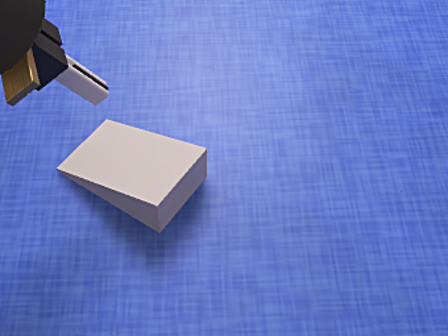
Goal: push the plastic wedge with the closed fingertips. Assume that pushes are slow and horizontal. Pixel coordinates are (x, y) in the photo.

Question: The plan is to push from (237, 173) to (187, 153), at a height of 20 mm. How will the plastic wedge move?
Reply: It slides, and turns counterclockwise by about 20° (seen from above).
